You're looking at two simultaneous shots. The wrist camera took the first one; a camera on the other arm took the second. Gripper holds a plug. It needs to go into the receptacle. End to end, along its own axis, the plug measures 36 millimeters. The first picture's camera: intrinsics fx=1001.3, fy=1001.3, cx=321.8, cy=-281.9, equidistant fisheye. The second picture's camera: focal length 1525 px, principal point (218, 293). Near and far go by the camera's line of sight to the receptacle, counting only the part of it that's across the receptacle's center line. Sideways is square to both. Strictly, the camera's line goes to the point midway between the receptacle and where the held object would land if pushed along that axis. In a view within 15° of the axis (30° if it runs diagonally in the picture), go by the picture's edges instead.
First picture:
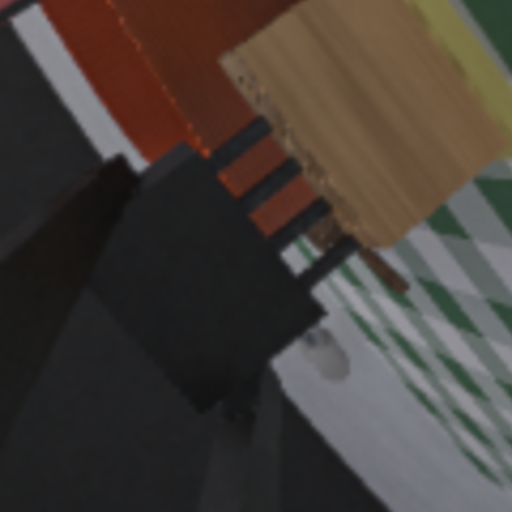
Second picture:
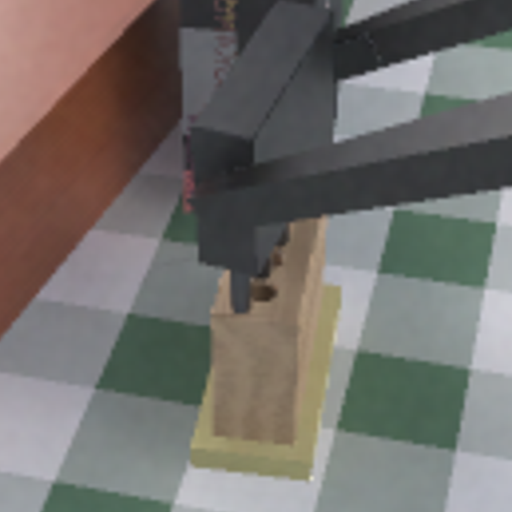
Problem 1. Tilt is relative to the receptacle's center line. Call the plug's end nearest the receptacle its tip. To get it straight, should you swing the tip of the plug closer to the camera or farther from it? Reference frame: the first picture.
farther
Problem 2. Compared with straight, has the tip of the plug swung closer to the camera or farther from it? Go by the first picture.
closer
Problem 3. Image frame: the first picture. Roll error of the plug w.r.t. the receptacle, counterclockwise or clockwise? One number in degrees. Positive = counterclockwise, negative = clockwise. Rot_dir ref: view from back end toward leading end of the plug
-12
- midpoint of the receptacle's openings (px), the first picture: (297, 155)
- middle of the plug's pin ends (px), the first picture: (312, 182)
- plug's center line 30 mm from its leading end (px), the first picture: (154, 306)
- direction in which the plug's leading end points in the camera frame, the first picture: [0.75, -0.49, 0.45]
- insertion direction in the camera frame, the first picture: [0.76, -0.45, 0.46]
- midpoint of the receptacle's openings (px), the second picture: (273, 241)
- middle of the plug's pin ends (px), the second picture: (270, 256)
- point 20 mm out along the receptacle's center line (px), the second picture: (275, 136)
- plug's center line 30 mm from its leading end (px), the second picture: (266, 97)
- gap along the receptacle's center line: 0.8 mm
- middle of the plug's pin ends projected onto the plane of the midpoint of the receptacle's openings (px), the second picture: (269, 260)
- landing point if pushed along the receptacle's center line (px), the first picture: (316, 179)
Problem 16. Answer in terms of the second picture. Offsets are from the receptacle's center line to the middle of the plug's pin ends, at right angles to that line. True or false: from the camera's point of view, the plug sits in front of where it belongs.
True
